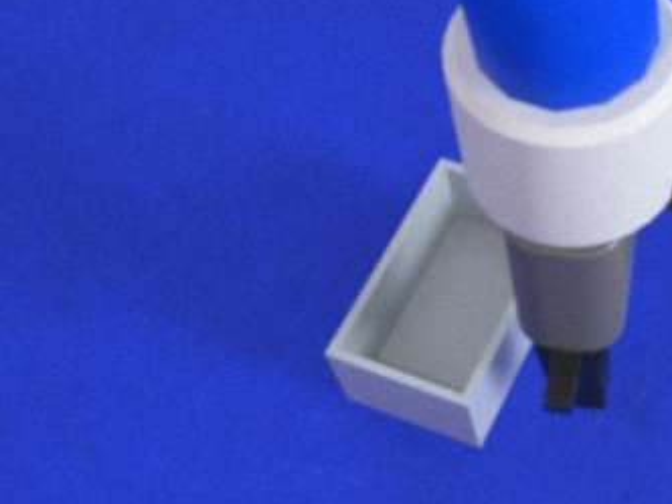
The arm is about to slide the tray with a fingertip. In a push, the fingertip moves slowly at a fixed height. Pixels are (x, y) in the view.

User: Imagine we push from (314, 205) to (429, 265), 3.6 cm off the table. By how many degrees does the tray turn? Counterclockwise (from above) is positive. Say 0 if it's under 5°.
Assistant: 0
